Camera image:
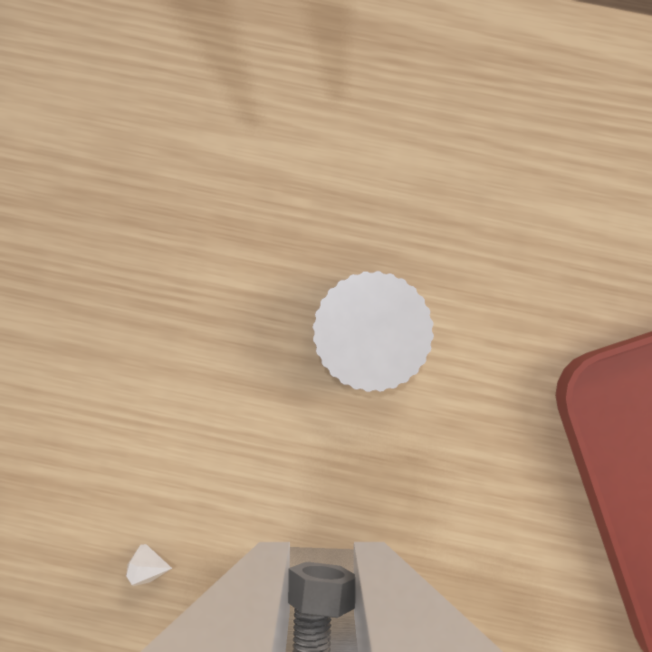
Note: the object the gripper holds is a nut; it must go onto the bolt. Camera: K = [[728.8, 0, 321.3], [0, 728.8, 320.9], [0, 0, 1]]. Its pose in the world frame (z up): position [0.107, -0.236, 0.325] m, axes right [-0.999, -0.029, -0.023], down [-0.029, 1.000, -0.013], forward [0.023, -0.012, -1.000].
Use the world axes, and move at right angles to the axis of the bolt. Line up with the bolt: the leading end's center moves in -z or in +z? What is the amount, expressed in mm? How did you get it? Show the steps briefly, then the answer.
Move right ≈ -1.4 mm, along [-1.00, 0.00, -0.02]
Move away from the camera ≈ 0.1 mm, along [0.02, 0.00, -1.00]
z: -1.4 × -0.02 + 0.1 × -1.0 = -0.1 mm
=> -z, 0.1 mm
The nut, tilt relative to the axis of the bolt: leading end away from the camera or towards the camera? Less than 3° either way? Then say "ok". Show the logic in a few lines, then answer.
Leading end at (319, 605)
10 mm back along its center line: (325, 556)
If it were straight, that would be at (321, 557)
The difference has a component of 0.6 px away from the camera
At about 1.5 px/mm, that's 0.6 / 1.5 = 0.4 mm
Its tail end leans asin(0.4 / 10) = 2° that way, so its leading end points towards the camera
=> ok
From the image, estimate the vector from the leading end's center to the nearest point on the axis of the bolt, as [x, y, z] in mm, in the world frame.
[1.4, 0.0, -0.1]
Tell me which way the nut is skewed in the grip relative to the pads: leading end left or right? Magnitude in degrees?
Left, 7°
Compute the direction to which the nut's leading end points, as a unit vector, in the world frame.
[0.09, 1.00, 0.04]
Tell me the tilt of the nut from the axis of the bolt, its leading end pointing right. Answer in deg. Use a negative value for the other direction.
-5
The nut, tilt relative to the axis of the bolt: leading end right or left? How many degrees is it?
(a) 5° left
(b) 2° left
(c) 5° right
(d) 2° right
a
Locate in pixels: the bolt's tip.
(312, 608)
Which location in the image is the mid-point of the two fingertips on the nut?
(321, 574)
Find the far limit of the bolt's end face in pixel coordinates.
(313, 601)
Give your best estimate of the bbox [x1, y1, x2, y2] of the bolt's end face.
[294, 601, 331, 616]
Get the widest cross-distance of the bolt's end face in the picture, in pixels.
37 px
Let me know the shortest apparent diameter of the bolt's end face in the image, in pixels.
14 px
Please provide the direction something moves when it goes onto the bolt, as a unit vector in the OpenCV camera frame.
[-0.03, 1.00, -0.01]
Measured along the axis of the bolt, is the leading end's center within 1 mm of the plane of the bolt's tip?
Yes
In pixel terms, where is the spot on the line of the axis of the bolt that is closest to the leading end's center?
(312, 605)
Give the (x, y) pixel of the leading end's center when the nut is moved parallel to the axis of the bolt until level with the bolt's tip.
(319, 609)
